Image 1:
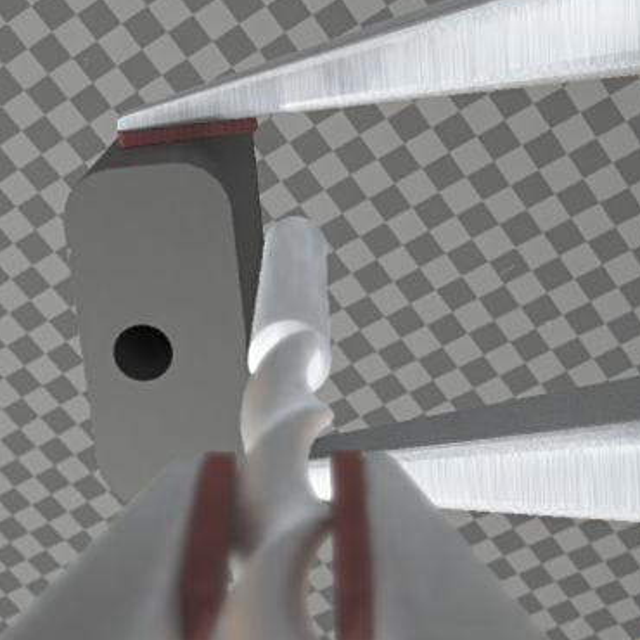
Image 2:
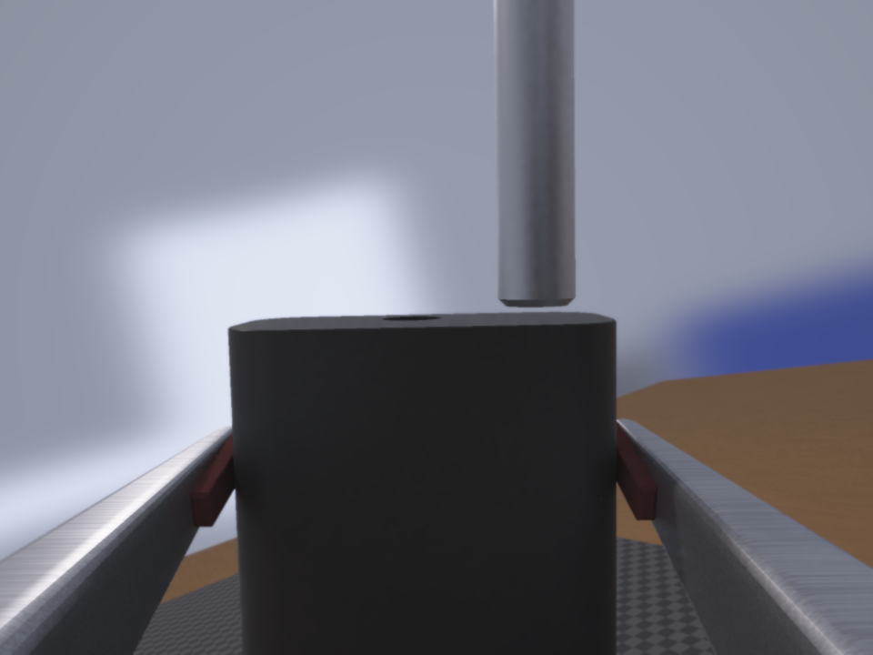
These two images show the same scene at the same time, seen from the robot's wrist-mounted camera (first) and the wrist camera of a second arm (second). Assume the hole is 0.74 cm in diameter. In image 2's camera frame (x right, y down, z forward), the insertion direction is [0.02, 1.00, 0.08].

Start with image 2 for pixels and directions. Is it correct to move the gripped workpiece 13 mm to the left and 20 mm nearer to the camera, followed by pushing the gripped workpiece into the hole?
No. That move goes the wrong way. Shift the gripped workpiece 13 mm to the left and 20 mm further from the camera. Then push it straight in.
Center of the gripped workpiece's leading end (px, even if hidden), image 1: (295, 244)
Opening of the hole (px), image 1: (143, 353)
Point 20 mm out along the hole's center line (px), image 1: (119, 414)
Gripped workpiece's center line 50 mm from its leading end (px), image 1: (288, 398)
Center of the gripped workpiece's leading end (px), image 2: (536, 305)
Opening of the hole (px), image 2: (411, 318)
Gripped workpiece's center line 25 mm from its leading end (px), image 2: (533, 31)
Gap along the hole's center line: 2 mm
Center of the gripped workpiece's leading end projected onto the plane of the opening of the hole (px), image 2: (536, 331)
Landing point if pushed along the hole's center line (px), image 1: (295, 239)
